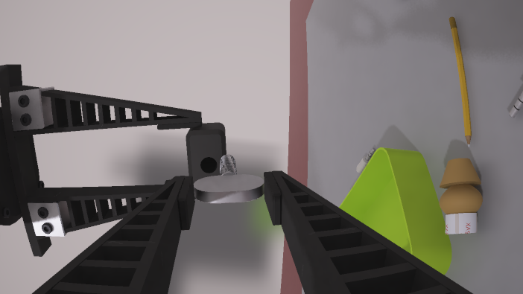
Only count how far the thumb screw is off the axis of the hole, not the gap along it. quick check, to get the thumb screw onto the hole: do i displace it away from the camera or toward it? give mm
away from the camera, 2 mm
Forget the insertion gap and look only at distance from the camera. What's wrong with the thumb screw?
Too close to the camera.
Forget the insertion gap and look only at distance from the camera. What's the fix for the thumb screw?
Move it away from the camera.
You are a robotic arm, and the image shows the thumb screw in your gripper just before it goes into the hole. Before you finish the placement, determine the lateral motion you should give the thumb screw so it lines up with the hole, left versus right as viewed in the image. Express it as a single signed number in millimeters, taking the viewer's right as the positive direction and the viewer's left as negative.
-7 mm
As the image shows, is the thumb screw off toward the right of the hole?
Yes
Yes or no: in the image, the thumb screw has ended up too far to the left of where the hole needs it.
No
